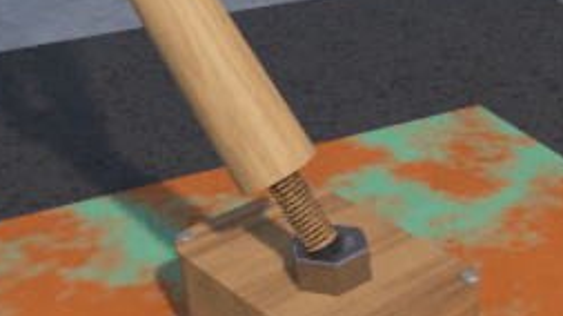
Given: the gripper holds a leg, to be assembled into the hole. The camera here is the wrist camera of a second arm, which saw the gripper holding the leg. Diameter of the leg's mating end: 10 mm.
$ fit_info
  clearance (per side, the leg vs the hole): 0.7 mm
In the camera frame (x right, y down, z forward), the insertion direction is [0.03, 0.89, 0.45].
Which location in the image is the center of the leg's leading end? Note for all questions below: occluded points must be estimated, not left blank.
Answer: (321, 242)

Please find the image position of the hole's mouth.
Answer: (330, 242)

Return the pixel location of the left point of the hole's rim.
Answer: (309, 244)

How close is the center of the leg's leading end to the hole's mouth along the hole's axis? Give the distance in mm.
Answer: 2 mm

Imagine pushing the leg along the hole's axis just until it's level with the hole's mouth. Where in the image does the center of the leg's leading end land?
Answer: (322, 249)

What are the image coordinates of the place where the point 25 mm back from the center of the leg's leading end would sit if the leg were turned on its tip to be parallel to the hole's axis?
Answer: (314, 159)

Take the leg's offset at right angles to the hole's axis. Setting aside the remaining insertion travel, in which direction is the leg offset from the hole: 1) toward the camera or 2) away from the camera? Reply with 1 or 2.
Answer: 1

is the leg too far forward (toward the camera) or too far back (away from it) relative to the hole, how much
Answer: too far forward, 3 mm

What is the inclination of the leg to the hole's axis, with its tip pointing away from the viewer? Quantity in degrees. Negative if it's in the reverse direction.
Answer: -14

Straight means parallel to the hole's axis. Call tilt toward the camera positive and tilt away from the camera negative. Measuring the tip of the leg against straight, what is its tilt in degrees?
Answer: +14°

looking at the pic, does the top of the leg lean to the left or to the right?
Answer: left

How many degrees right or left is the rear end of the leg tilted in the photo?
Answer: 25° left.

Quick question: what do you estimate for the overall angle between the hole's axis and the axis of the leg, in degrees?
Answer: 29
